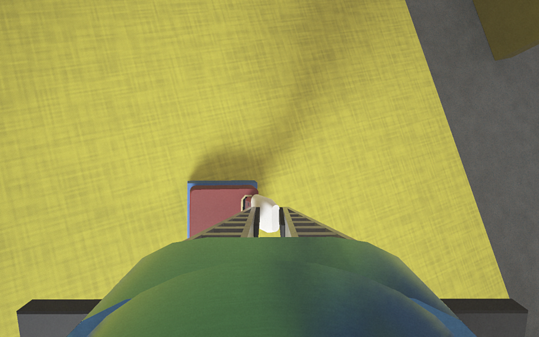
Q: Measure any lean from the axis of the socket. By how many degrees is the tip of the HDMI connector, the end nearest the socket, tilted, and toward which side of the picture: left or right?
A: 20° to the left
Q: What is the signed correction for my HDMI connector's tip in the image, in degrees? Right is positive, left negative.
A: 20°
